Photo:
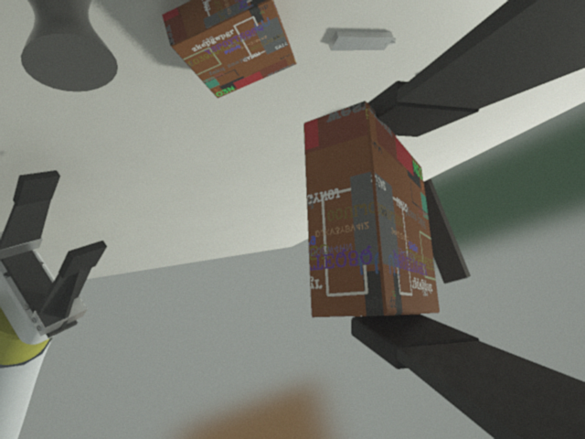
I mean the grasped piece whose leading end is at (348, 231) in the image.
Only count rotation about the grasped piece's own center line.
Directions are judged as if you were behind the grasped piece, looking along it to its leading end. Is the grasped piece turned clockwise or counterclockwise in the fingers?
clockwise
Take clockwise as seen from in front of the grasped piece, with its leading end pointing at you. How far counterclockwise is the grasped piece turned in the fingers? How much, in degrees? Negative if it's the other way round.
+11
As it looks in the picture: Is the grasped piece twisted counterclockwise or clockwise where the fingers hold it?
clockwise
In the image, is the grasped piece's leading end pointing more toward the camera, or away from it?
away
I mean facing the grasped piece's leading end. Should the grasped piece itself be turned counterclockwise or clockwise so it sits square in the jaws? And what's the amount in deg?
11° clockwise
